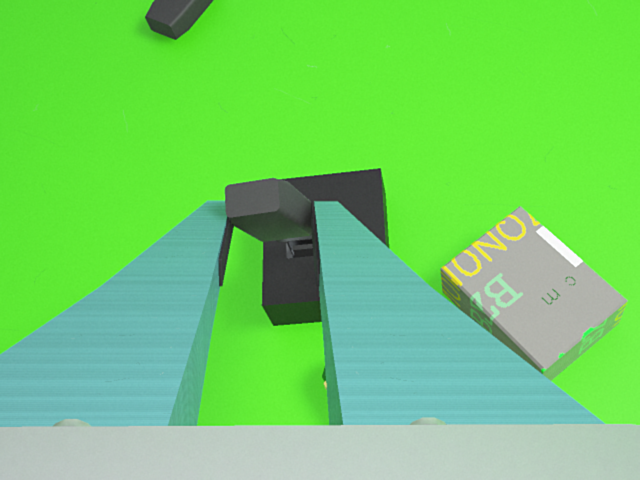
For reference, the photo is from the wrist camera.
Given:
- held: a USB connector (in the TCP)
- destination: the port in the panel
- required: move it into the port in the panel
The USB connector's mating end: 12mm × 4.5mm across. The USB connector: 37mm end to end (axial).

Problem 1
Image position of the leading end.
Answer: [299, 231]

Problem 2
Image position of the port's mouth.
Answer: [309, 247]

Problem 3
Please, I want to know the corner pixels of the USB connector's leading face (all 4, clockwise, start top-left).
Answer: [276, 225], [321, 219], [322, 236], [277, 242]

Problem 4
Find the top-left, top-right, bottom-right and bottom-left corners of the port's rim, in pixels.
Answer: [286, 241], [332, 237], [333, 254], [286, 258]

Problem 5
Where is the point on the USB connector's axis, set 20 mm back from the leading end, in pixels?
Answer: [275, 214]

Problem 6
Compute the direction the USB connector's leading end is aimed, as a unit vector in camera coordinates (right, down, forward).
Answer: [0.25, 0.18, 0.95]

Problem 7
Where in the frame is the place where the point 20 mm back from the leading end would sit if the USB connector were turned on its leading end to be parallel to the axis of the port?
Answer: [283, 189]

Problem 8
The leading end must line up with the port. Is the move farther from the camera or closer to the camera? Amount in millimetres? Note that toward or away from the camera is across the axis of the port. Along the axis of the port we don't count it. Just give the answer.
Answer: 0.3 mm farther

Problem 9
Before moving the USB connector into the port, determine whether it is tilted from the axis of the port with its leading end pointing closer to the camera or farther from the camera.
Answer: Farther

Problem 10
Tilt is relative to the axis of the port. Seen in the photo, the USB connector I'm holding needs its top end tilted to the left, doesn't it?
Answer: No

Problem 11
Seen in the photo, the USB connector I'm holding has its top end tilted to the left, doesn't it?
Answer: Yes

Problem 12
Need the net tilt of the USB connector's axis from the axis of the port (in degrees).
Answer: 18
